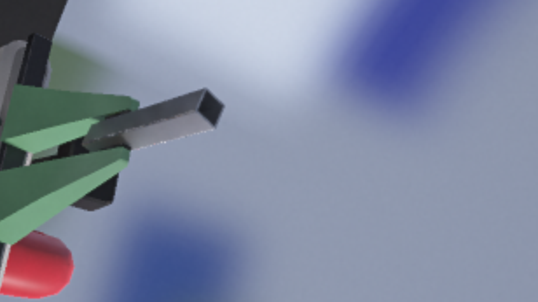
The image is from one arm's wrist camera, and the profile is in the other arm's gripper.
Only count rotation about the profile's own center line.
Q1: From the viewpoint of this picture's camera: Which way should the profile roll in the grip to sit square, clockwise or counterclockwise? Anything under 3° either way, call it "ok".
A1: counterclockwise
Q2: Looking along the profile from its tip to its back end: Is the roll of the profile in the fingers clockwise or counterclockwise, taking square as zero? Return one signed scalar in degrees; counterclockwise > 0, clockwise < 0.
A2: -15.9
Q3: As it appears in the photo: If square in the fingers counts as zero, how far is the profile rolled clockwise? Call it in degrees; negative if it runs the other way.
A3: 15.9
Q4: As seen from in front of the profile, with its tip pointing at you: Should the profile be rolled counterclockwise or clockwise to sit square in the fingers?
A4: counterclockwise
